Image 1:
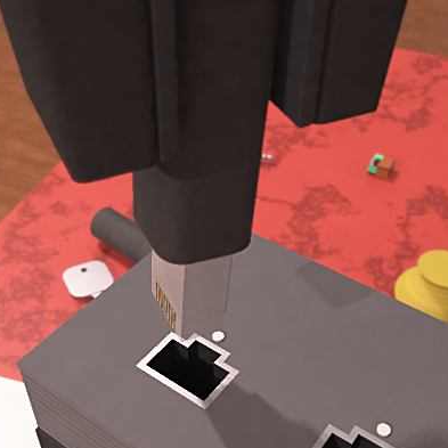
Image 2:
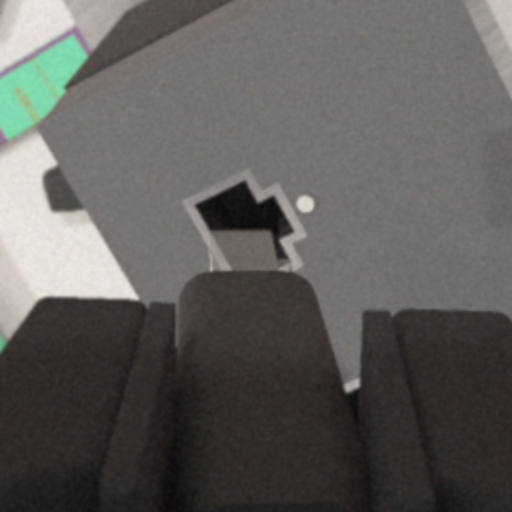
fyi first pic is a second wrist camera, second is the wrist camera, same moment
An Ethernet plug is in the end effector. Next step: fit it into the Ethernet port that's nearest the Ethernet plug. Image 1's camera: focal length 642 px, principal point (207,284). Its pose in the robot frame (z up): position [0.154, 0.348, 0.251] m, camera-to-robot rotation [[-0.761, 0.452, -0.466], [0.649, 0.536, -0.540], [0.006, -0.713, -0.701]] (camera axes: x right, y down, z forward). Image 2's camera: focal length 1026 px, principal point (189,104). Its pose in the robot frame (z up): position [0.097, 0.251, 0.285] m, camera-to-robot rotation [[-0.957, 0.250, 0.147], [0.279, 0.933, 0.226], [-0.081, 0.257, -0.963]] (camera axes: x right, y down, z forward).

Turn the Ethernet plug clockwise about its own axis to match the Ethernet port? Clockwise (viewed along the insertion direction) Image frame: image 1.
No
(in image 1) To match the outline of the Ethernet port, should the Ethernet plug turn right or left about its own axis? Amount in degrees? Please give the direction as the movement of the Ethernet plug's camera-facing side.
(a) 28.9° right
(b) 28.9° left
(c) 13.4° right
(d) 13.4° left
a
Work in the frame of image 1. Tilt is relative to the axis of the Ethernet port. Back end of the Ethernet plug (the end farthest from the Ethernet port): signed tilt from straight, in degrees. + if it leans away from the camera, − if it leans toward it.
4.1°
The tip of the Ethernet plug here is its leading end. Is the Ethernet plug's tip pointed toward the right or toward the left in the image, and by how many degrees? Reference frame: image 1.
Toward the left, 3.4°
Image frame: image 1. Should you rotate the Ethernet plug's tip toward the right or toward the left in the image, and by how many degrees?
Toward the right, 3.4°
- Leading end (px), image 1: (186,311)
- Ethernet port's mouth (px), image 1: (187,368)
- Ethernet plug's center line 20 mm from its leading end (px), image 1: (192,198)
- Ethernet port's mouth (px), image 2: (243,233)
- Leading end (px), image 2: (239,280)
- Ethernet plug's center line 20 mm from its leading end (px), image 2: (250,365)
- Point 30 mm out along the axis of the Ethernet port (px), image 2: (233,353)
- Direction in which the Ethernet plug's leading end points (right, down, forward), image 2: [0.00, -0.22, 0.98]
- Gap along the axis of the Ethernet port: 13.7 mm
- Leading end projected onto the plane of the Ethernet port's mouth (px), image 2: (243,233)
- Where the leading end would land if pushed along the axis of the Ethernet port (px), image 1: (187,368)
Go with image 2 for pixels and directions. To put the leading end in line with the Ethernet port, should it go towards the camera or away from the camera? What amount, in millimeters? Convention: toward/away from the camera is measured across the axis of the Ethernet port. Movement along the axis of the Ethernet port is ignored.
0.0 mm
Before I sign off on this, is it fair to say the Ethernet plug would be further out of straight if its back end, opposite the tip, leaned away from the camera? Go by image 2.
No
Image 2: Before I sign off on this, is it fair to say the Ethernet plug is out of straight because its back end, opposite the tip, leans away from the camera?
No
